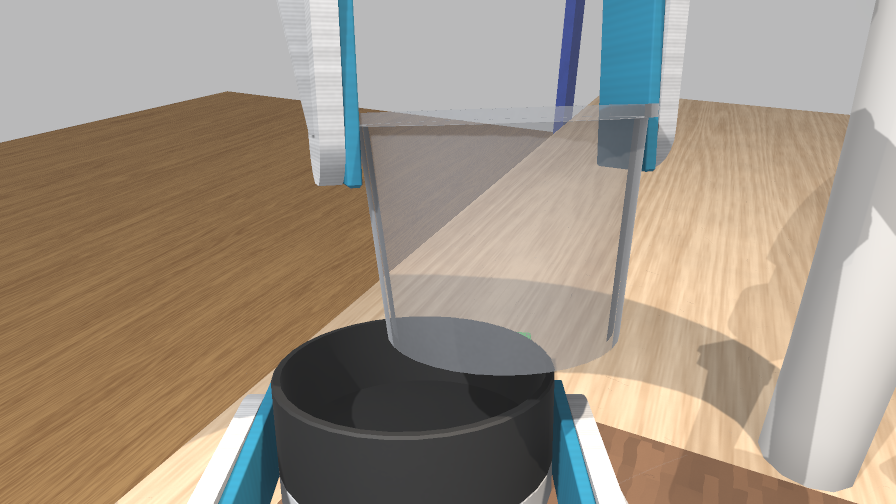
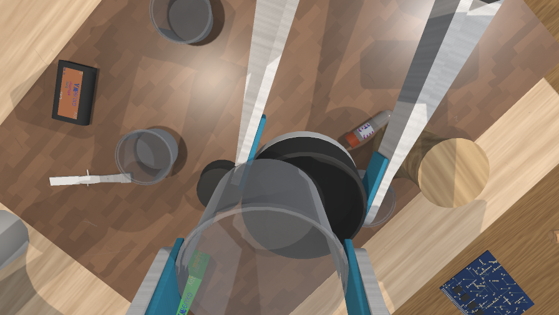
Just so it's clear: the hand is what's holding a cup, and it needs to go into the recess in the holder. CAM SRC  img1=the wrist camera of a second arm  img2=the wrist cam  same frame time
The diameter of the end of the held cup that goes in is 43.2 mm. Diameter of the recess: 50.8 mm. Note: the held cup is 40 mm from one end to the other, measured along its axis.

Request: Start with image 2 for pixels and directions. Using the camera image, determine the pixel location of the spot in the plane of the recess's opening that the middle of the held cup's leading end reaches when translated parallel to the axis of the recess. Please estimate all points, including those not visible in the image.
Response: (267, 197)
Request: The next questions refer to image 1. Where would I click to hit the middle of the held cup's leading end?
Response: (501, 325)
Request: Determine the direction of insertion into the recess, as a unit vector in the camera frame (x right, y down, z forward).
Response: [0.02, 0.97, 0.23]
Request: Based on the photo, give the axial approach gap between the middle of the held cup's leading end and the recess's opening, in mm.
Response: 7.7
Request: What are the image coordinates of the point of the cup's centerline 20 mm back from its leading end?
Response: (500, 222)
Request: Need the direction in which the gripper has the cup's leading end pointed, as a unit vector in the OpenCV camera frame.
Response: [0.03, 0.97, 0.23]
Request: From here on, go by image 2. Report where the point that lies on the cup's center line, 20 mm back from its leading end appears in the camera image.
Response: (264, 238)
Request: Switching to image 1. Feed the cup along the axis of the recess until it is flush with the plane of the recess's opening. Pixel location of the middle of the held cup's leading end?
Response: (501, 363)
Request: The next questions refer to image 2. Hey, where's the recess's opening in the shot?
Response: (304, 209)
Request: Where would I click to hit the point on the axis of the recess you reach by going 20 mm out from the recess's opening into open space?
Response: (306, 239)
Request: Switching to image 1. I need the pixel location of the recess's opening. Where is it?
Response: (414, 362)
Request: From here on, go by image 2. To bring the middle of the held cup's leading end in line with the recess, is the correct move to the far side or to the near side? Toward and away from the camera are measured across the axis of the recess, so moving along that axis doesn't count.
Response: far side
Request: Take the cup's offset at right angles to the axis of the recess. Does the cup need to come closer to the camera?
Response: No.
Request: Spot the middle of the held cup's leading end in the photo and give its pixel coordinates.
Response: (266, 207)
